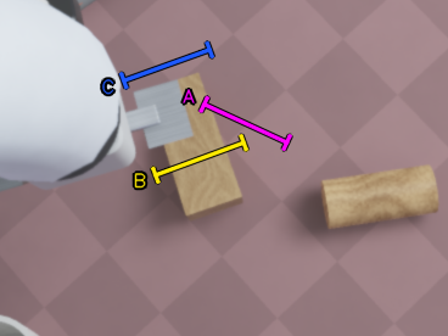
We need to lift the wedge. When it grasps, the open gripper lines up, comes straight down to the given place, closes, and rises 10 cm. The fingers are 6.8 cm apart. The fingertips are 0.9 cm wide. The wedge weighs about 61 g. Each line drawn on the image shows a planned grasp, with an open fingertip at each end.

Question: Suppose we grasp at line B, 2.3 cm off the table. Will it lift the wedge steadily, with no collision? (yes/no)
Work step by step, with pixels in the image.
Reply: Open fingertips: (155, 175) and (243, 142)
Way in: clear.
The fingers overlap it by 0.8 cm from their tips.
Width at the pads: 4.0 cm
Once gripped, the pads press on it head-on.
Weight: about 61 g
Center of mass: (199, 162), 0.1 cm horizontally from the middle of where it's gripped
The pads can hold that.
Answer: yes
